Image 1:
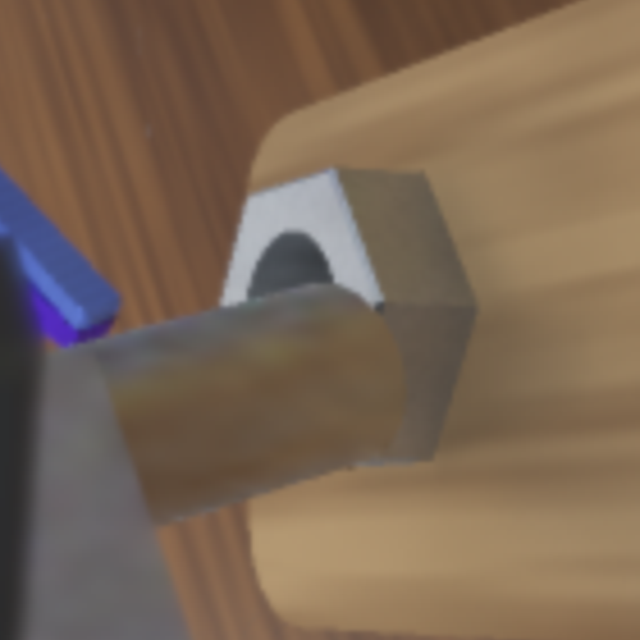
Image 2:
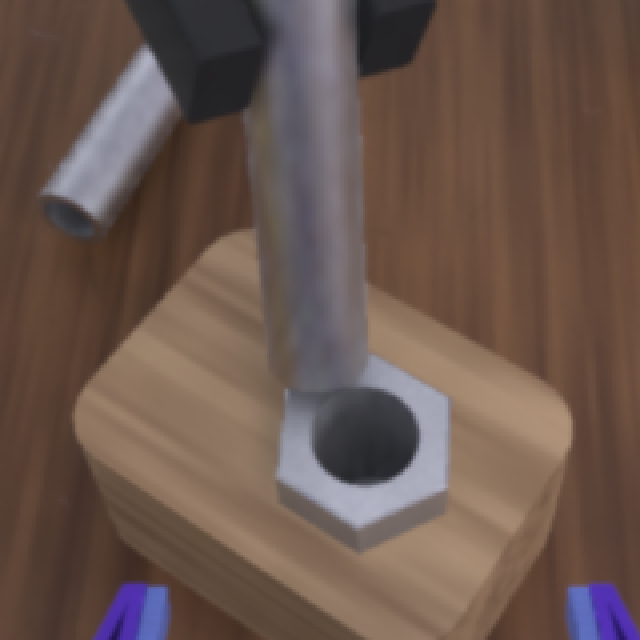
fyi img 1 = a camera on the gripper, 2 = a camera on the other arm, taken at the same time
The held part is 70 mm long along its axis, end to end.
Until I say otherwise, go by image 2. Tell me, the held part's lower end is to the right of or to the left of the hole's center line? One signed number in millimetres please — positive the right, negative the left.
-5.2
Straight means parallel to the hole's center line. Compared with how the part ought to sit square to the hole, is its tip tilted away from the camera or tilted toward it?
Toward it
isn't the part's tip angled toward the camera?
yes
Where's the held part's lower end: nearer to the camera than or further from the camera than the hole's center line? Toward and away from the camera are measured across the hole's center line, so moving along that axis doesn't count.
further
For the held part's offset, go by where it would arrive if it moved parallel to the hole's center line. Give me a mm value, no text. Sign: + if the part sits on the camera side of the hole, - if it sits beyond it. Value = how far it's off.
-10.3
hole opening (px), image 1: (288, 321)
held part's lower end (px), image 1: (336, 373)
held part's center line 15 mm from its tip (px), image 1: (171, 420)
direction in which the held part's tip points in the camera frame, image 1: [0.85, -0.21, 0.48]
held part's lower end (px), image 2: (318, 357)
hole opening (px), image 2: (364, 435)
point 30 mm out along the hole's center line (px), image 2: (359, 308)
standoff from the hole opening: 2.4 mm
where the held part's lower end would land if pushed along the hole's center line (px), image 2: (319, 366)
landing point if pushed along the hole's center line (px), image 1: (366, 374)
